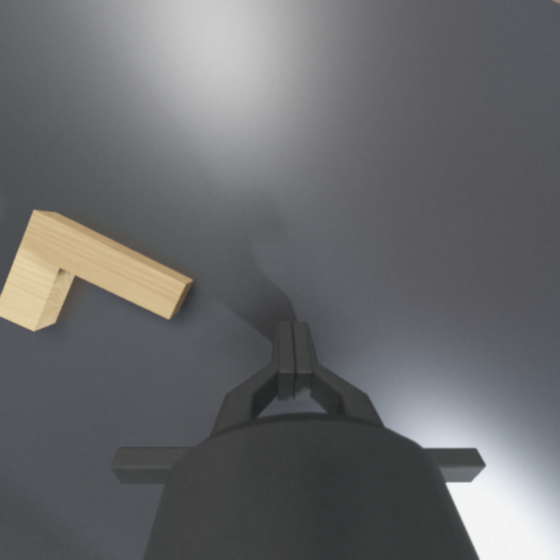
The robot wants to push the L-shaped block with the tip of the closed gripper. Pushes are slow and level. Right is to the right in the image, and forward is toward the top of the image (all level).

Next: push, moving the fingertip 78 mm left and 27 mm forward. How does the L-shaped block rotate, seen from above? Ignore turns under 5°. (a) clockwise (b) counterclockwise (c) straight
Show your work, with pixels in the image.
The push goes from (291, 335) to (131, 283).
In the image, it goes mostly left.
The center of mass is at (88, 272).
The push's line passes through the center of mass.
Pushing left, through the center of mass, slides it with almost no turn.
Answer: c
